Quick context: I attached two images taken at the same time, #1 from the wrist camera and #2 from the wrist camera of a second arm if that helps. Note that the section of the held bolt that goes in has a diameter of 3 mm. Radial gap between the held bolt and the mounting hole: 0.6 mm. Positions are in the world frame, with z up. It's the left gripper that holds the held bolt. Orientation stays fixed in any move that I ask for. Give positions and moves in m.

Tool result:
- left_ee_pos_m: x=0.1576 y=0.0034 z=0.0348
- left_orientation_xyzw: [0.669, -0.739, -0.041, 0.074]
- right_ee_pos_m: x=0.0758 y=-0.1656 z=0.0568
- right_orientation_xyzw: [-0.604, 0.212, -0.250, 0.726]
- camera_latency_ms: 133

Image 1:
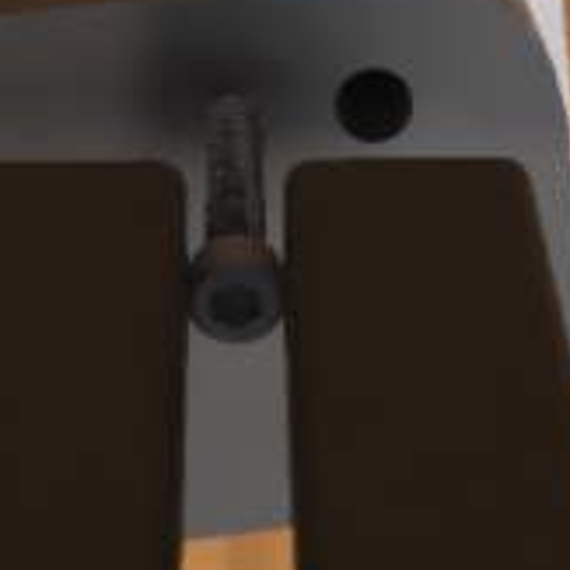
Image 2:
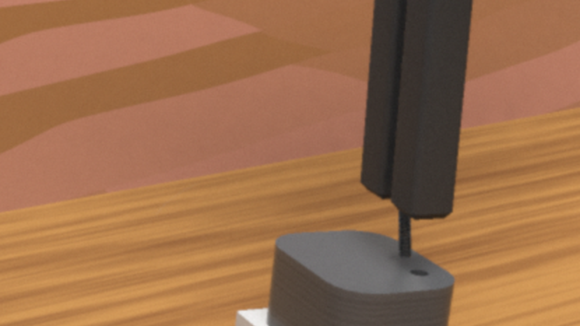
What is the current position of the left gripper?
x=0.1576 y=0.0034 z=0.0348
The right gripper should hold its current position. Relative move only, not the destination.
x=0.0000 y=0.0000 z=0.0000
